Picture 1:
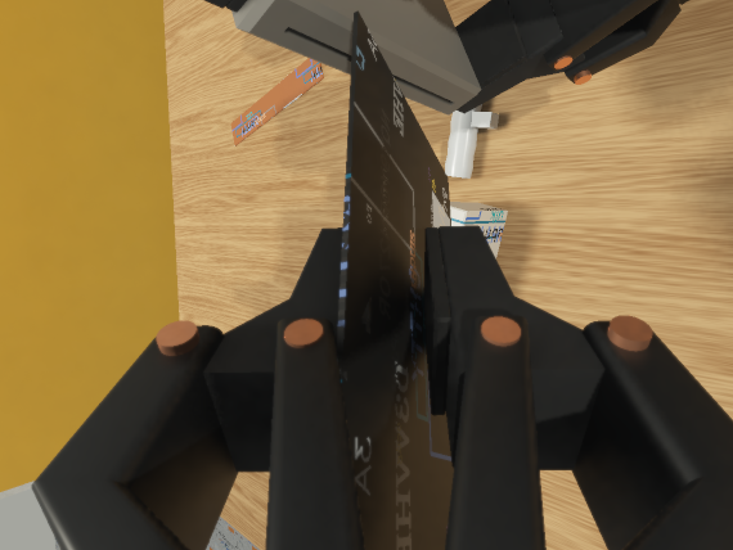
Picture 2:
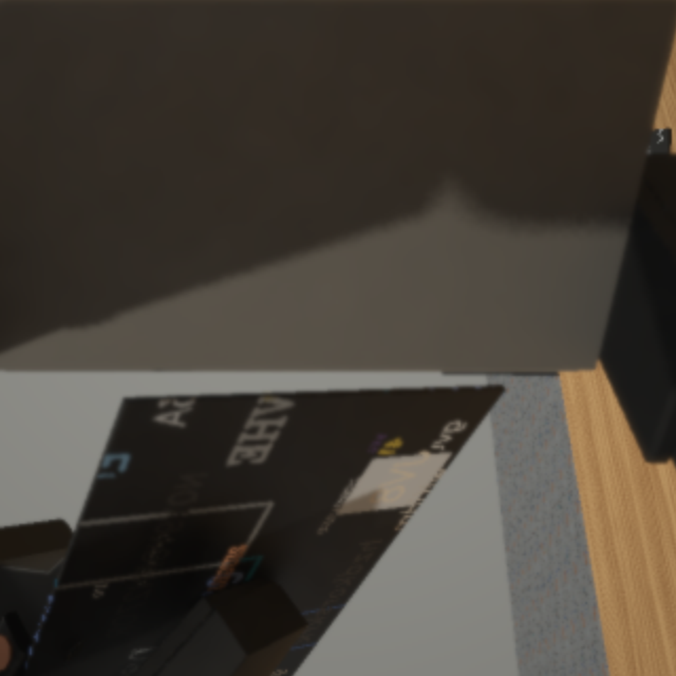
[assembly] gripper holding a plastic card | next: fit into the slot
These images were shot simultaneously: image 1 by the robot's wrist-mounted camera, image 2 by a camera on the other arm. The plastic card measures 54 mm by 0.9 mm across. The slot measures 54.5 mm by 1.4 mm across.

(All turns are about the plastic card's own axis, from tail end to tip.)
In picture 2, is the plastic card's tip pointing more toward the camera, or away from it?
toward

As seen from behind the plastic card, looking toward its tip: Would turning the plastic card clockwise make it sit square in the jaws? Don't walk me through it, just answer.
yes
